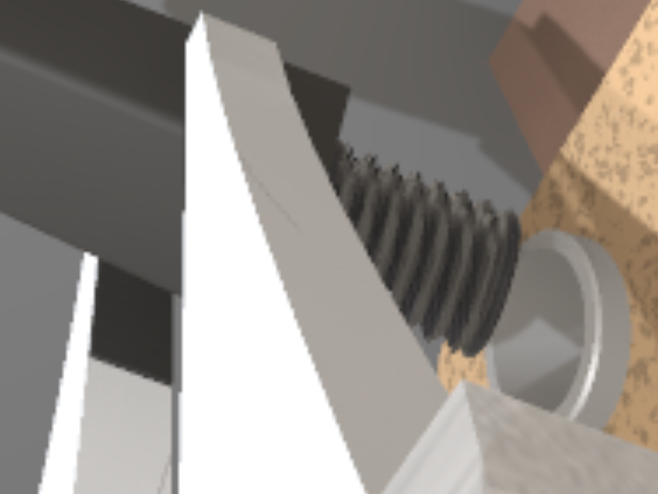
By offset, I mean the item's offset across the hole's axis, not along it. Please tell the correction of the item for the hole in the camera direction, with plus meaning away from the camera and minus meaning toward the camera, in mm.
-4 mm

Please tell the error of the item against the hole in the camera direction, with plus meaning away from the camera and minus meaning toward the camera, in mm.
+4 mm

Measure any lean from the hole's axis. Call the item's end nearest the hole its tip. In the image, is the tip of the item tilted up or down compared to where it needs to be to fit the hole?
down

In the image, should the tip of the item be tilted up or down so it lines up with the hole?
up

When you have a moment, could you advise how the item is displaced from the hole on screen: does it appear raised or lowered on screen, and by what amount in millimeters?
Raised, 3 mm

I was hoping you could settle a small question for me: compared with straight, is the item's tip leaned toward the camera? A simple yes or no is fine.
Yes
